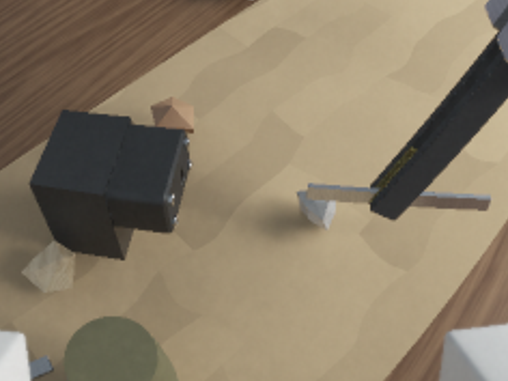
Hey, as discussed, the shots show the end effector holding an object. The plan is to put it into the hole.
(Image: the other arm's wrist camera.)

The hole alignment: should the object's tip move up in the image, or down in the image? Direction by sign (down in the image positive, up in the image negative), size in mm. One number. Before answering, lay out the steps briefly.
Tip at (307, 191), hole at (182, 175)
Gap along the axis ≈ 54.2 mm
Pushed straight in, it lands at (182, 178)
Its miss has a component of 3.3 px down in the image
Scale that way ≈ 2.29 px/mm
Offset = 3.3 / 2.29 = 1.4 mm
=> -1.4
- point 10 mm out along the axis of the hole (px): (205, 177)
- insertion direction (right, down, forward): [-0.99, -0.08, 0.13]
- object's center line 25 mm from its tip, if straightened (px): (365, 196)
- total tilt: 0°
